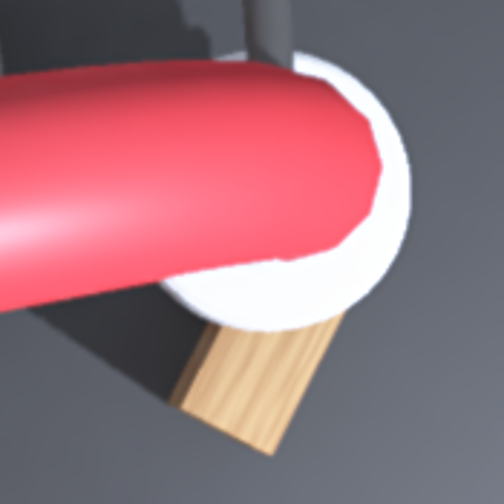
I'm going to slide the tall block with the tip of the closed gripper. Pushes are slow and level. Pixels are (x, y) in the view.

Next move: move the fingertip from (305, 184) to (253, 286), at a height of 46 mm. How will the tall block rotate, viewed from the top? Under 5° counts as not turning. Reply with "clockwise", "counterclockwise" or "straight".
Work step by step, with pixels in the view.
In the view, it goes mostly down.
The center of mass is at (253, 356).
The push's line passes left of the center of mass.
Pushing down, left of the center of mass, turns it counterclockwise.
Answer: counterclockwise
